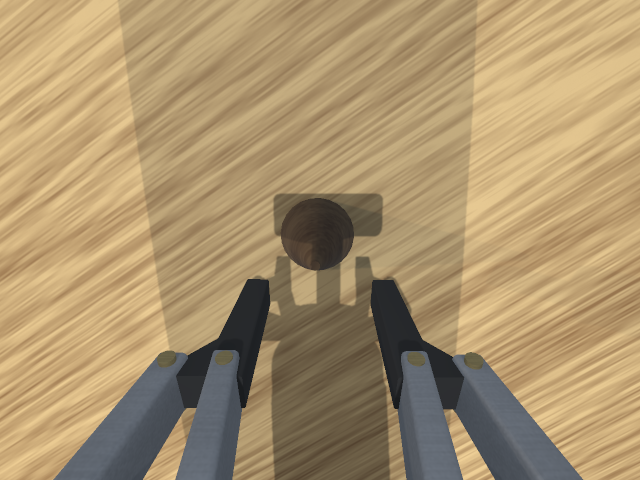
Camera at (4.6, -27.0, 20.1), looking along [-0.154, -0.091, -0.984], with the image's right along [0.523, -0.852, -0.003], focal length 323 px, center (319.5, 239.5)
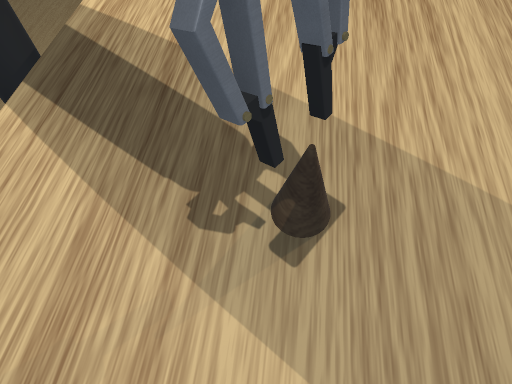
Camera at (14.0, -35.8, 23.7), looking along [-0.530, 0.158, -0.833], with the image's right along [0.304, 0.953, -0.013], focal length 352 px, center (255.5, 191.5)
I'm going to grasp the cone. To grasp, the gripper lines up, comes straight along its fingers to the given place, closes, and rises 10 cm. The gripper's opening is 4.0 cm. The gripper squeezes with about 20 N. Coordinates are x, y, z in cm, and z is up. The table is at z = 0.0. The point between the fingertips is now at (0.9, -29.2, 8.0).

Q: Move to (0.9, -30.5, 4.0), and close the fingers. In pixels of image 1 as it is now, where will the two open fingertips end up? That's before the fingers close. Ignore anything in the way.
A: (302, 278) and (379, 278)

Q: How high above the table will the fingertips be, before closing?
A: 4.0 cm

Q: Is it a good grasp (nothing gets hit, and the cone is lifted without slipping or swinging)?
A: No.

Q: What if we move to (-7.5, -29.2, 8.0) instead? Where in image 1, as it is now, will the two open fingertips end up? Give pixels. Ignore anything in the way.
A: (172, 451) and (264, 451)

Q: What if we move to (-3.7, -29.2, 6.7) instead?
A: (223, 365) and (310, 365)

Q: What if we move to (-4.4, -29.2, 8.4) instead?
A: (202, 401) and (300, 402)
